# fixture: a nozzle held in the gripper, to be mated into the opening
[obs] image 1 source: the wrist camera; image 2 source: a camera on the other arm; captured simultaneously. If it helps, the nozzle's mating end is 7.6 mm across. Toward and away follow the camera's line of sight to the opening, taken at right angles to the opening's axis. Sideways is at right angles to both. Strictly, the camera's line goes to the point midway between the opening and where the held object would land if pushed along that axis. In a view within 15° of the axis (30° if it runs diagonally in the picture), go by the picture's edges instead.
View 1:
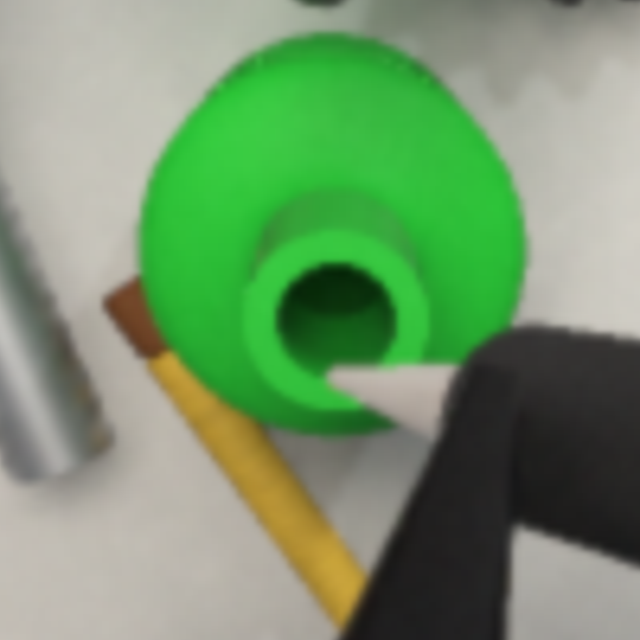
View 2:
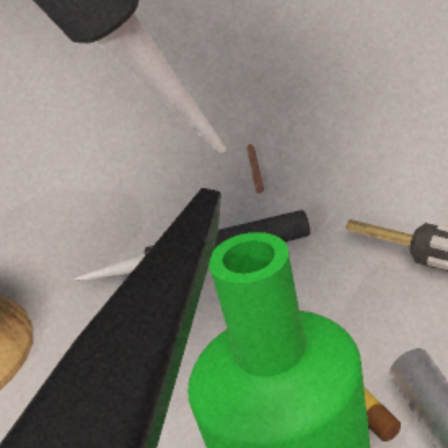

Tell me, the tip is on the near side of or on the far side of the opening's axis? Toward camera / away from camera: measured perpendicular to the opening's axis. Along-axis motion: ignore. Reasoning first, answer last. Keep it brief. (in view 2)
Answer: Tip at (222, 150), opening at (248, 256)
Gap along the axis ≈ 26.9 mm
Pushed straight in, it lands at (248, 260)
Its miss has a component of 3.4 px to the near side
Scale that way ≈ 2.87 px/mm
Offset = 3.4 / 2.87 = 1.2 mm
Final answer: near side
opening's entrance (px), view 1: (336, 321)
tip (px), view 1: (336, 377)
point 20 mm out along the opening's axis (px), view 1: (337, 372)
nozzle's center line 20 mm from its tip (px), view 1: (457, 406)
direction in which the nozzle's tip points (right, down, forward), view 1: [-0.55, -0.13, 0.82]
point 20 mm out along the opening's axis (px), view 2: (230, 178)
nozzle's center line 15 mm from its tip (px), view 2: (169, 89)
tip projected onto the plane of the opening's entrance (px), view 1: (335, 309)
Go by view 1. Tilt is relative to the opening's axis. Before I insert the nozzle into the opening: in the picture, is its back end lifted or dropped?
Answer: Lifted
